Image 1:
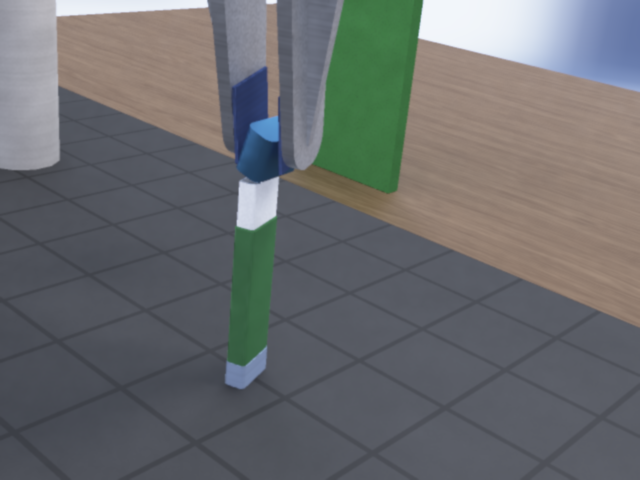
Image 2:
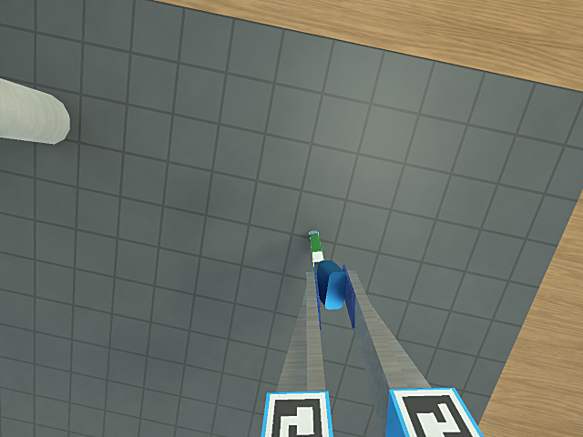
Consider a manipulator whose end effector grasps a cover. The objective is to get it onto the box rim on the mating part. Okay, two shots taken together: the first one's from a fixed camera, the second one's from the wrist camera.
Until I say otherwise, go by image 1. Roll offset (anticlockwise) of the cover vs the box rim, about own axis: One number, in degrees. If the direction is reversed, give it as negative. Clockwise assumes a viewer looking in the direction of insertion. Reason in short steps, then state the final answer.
Across its leading end, its midline runs from x=254, y=159 to x=277, y=177
Matched to the box rim, that would run from x=251, y=160 to x=279, y=176
So it's rolled about 13° clockwise
Answer: -13
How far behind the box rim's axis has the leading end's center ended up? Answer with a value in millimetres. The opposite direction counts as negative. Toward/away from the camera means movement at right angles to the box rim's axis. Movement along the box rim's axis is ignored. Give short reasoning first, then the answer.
Image 1: leading end at x=265, y=168, box rim at x=259, y=176
Image 2: leading end at x=324, y=277, box rim at x=319, y=273
Let g be the gap along the axis, d the offset away from image 1's camera, and s the offset to the right in image 1
s ≈ 1.7 mm
In image 1 it looks 2.9 mm out along the axis: 0.94 g + 0.33 d = 2.9
In image 2 it looks 2.7 mm out along the axis: 0.39 g - 0.85 d - 0.37 s = 2.7
Solving: g = 3.8 mm, d = -2.2 mm
Answer: -2.2
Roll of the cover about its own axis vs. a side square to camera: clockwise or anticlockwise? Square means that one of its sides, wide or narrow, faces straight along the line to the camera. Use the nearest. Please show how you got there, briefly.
Across its leading end, its midline runs from x=254, y=159 to x=277, y=177
Square to the camera, that would run from x=249, y=162 to x=281, y=174
So it's rolled about 33° clockwise
Answer: clockwise
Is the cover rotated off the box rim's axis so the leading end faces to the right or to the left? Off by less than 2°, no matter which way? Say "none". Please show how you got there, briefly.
Leading end at x=265, y=168
10 mm back along its center line: x=274, y=144
If it were straight, that would be at x=267, y=140
The difference has a component of 7.0 px to the right
At about 3.01 px/mm, that's 7.0 / 3.01 = 2.3 mm
Its tail end leans asin(2.3 / 10) = 13° that way, so its leading end points to the left
Answer: left
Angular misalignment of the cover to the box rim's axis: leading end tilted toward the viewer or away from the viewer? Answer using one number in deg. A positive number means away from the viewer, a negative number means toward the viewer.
+13
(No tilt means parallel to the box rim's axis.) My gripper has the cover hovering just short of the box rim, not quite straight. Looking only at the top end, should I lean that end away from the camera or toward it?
Away from the camera.
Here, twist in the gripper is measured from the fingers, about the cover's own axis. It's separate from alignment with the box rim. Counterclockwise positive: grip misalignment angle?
-11°
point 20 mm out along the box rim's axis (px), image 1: x=263, y=120
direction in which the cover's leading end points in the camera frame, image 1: [-0.33, 0.76, 0.56]
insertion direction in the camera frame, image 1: [-0.09, 0.91, 0.40]
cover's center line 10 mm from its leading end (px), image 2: x=331, y=285
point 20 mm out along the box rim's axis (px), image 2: x=322, y=287
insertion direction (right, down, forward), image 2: [0.04, -0.18, 0.98]
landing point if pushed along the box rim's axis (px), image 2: x=323, y=274
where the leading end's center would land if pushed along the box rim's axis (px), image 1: x=264, y=179
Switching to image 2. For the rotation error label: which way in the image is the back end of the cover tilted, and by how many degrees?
Right, 17°
